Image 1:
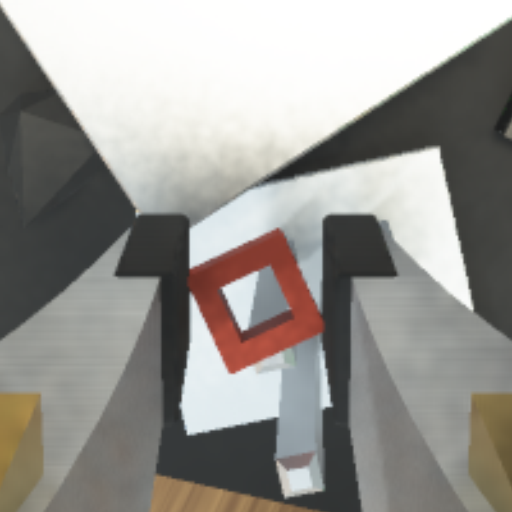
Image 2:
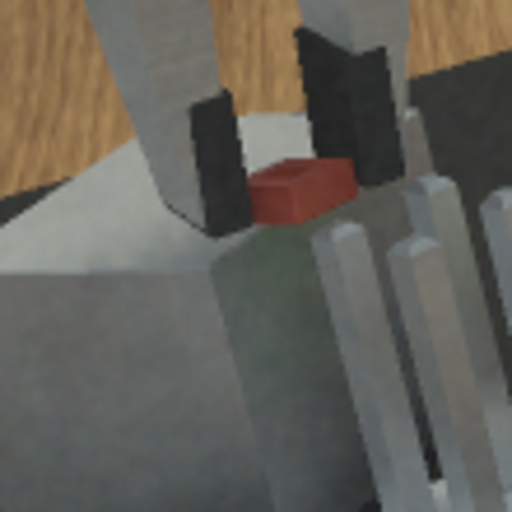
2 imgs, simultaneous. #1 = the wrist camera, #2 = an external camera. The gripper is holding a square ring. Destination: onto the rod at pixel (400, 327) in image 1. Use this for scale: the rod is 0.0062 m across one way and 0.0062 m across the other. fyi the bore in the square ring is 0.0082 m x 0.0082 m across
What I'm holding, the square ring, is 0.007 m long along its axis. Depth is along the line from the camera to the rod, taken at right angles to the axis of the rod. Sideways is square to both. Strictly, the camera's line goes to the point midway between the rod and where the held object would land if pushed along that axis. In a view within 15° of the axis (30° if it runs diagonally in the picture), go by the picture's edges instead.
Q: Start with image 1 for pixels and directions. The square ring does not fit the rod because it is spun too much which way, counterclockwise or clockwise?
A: counterclockwise
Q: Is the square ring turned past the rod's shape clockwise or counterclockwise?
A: counterclockwise
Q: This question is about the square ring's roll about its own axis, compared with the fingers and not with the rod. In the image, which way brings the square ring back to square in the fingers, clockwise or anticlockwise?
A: clockwise
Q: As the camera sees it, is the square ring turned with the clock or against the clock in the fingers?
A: against
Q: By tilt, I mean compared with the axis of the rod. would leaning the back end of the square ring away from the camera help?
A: yes
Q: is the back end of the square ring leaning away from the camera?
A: no
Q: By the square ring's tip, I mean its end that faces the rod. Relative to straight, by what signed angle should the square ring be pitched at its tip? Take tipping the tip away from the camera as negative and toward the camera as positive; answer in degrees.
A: +5°
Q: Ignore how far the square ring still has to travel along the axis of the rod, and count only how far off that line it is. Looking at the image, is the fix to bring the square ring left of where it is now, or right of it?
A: The fix is to bring it right.
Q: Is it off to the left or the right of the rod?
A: left
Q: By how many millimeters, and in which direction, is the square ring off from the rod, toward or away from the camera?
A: 6 mm toward the camera
